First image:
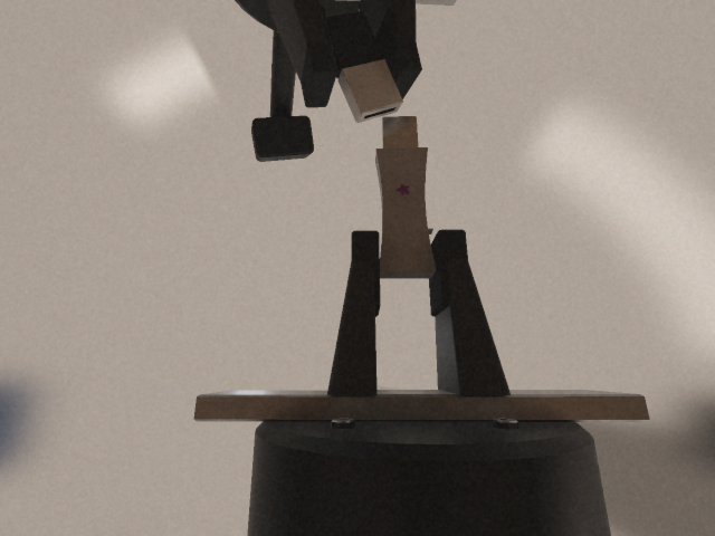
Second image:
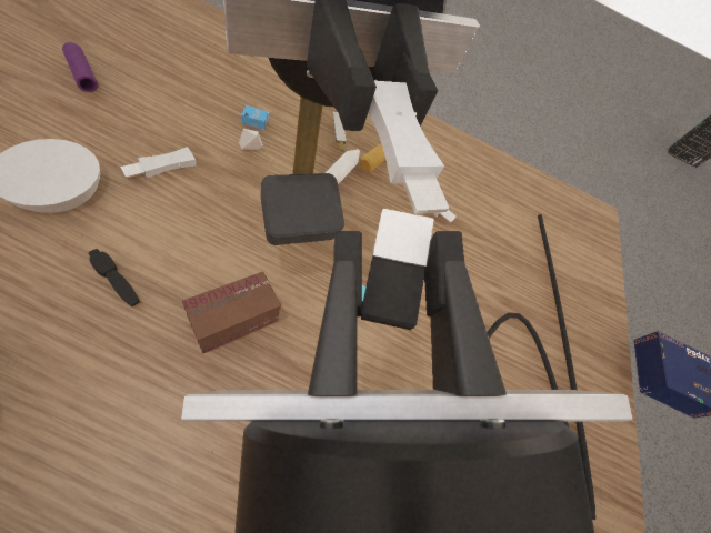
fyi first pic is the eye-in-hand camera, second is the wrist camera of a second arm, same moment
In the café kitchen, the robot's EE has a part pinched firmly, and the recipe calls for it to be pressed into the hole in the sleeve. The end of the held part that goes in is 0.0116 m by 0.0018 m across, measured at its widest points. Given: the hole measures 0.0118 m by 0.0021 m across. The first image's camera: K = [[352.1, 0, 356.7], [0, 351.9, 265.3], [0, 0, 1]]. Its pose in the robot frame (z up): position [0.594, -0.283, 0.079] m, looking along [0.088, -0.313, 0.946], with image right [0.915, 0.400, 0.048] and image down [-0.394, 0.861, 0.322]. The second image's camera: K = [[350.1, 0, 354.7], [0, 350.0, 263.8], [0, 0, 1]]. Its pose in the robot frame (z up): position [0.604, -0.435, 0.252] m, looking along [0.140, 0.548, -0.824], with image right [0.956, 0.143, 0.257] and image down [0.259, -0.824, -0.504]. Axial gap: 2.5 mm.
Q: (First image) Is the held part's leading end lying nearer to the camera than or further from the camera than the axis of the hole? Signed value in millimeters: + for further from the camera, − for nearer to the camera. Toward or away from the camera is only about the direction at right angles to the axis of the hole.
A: 5.6
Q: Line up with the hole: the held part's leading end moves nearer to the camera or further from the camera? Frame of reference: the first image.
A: nearer
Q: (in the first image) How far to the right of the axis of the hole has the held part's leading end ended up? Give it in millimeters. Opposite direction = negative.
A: 5.0
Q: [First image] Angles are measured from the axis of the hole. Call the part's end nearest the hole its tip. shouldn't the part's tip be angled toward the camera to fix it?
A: yes
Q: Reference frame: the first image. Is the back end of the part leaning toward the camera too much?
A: Yes
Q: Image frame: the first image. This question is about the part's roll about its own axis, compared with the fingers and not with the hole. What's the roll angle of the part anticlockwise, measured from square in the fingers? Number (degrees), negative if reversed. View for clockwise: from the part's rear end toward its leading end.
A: 0
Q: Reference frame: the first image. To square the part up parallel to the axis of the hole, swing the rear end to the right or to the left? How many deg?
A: right, 17°
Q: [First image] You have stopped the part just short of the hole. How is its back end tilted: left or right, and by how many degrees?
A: Left, 17°
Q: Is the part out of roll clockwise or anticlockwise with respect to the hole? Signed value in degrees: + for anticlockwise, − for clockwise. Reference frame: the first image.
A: 15
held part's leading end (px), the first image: (399, 118)
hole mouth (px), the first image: (380, 113)
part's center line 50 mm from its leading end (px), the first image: (405, 257)
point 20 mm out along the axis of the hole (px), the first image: (404, 168)
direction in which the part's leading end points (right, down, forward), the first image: [0.00, -0.96, 0.29]
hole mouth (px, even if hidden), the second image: (407, 217)
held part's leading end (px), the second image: (432, 211)
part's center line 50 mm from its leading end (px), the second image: (386, 101)
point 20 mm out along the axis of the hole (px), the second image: (417, 162)
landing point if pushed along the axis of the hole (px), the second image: (431, 218)
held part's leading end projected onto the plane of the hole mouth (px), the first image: (396, 111)
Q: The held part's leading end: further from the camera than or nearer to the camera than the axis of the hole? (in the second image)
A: nearer
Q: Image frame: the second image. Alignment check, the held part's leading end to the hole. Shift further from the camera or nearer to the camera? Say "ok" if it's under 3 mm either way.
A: ok
